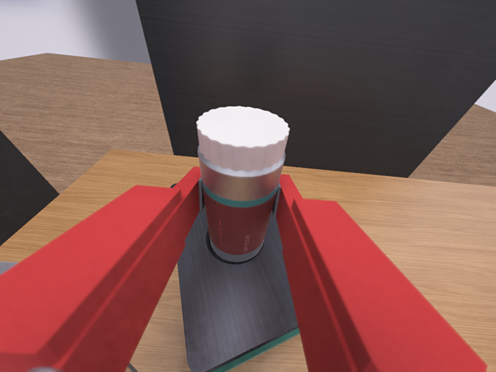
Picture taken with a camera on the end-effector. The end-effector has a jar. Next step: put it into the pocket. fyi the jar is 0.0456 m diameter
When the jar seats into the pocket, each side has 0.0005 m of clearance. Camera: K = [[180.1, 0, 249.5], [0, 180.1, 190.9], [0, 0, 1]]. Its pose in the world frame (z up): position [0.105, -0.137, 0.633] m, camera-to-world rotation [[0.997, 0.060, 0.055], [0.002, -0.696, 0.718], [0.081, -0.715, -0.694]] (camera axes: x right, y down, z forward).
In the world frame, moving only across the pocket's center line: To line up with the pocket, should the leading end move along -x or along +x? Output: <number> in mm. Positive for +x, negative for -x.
-1
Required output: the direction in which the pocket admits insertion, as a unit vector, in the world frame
[0.00, 0.00, -1.00]
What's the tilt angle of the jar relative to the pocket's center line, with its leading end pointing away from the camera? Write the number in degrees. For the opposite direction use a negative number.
0
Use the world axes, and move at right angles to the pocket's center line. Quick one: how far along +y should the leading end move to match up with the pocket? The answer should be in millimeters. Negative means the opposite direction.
2
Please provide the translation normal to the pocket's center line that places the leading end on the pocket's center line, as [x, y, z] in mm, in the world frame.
[-1.3, 2.1, 0.0]
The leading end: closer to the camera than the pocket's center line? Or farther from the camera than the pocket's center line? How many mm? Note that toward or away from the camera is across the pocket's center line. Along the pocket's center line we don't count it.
2 mm closer
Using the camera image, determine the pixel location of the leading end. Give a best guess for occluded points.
(237, 236)
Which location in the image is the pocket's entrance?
(235, 235)
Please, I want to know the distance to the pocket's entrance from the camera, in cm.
16.2 cm
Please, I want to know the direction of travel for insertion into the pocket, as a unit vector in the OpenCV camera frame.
[-0.08, 0.72, 0.69]
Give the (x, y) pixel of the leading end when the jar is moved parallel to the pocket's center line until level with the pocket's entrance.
(237, 238)
